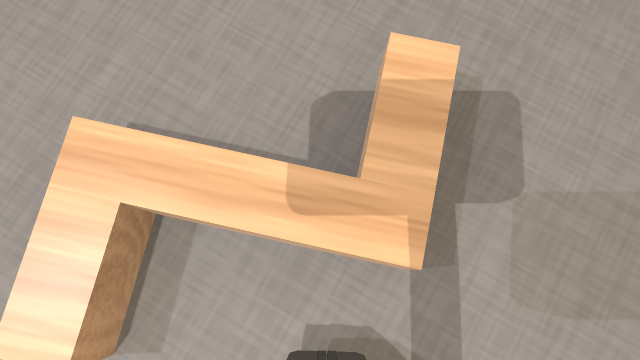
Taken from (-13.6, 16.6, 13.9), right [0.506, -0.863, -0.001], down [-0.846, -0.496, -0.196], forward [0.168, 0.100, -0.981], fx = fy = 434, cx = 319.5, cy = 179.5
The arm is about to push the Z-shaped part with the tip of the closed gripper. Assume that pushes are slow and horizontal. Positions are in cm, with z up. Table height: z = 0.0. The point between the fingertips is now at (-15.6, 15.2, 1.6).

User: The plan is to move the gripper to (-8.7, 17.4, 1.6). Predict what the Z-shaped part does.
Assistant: It slides, and turns counterclockwise by about 35° (seen from above).

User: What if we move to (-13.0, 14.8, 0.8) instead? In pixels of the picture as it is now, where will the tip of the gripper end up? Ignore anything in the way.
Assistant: (383, 279)

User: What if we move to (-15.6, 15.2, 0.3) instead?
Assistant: (326, 349)
